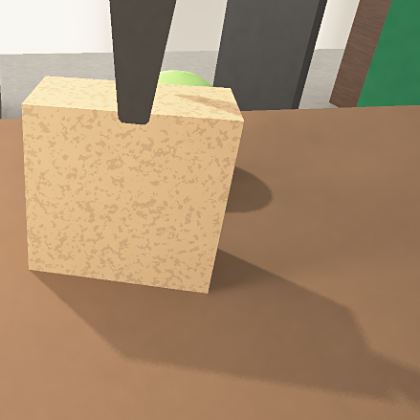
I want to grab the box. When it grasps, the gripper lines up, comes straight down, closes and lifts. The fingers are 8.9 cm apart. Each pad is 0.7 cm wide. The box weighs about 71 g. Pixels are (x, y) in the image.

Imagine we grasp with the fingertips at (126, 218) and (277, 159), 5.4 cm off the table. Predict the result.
It slips out as the fingers close.
